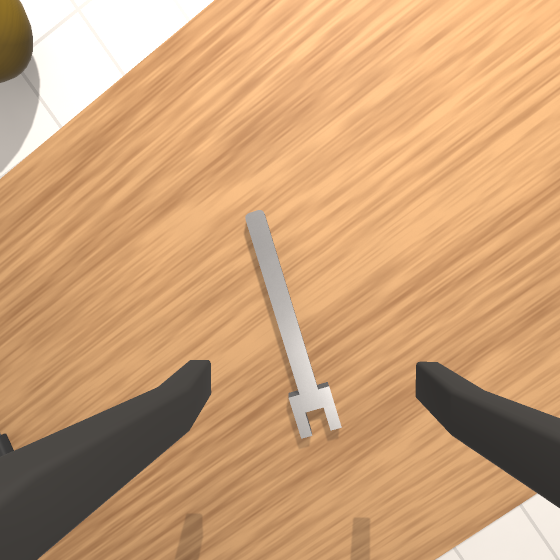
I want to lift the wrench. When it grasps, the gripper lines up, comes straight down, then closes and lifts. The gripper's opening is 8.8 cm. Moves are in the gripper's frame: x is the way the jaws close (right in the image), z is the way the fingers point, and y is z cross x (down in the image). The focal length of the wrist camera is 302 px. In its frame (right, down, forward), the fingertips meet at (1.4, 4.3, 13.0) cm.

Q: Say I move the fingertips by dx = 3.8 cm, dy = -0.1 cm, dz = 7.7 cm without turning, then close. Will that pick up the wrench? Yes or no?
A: No

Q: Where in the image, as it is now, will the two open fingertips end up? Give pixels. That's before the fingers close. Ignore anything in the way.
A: (295, 333) and (425, 334)
